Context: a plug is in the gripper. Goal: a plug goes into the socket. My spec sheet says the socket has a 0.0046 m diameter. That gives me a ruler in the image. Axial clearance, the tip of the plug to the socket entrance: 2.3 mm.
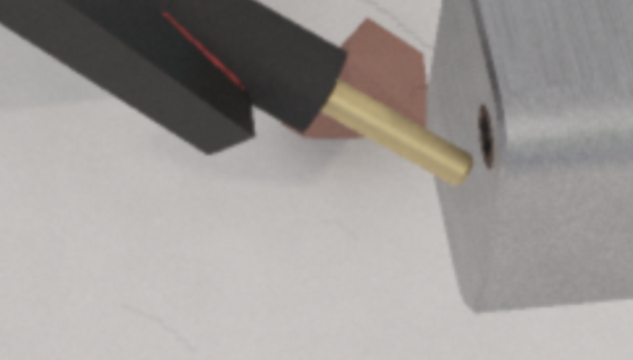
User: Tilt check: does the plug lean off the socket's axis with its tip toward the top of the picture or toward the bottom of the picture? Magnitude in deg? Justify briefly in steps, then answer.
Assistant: Tip at (467, 172)
30 mm back along its center line: (229, 38)
If it were straight, that would be at (195, 196)
The difference has a component of 154.1 px toward the top of the picture
At about 9.2 px/mm, that's 154.1 / 9.2 = 16.8 mm
Its back end leans asin(16.8 / 30) = 34° that way, so its tip points toward the bottom of the picture
So: 34° down
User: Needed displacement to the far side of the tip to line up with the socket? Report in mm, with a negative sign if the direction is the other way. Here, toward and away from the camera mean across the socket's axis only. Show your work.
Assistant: Tip at (467, 172), socket at (486, 136)
Gap along the axis ≈ 2.3 mm
Pushed straight in, it lands at (487, 170)
Its miss has a component of 2.4 px to the far side
Scale that way ≈ 1.84 px/mm
Offset = 2.4 / 1.84 = 1.3 mm
So: -1.3
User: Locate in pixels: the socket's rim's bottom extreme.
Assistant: (488, 157)
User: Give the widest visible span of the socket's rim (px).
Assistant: 42
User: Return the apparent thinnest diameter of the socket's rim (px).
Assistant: 8
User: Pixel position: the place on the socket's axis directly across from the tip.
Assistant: (465, 138)
